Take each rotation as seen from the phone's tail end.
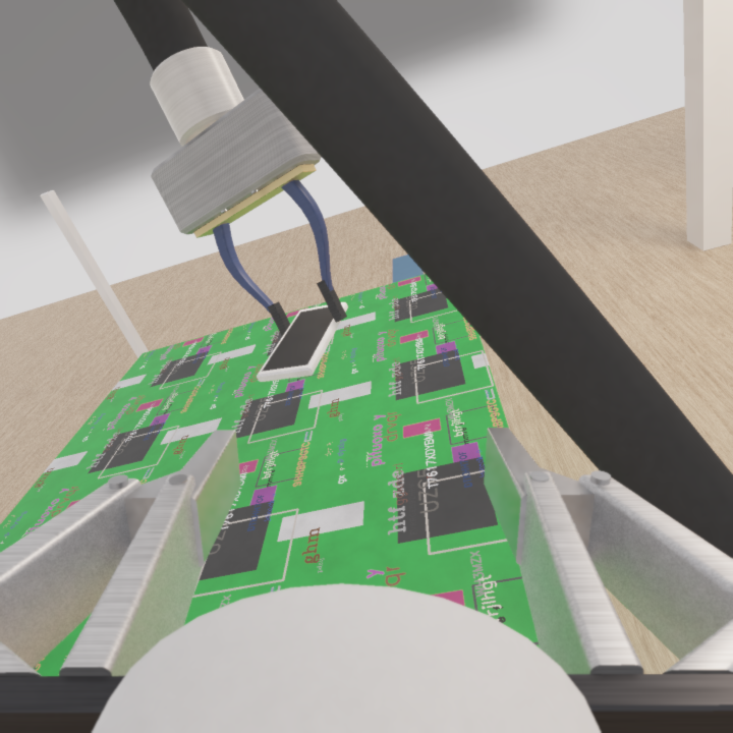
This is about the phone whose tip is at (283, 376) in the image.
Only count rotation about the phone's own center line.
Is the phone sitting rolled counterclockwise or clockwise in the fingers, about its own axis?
Counterclockwise
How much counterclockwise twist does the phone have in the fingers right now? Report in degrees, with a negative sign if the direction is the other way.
13
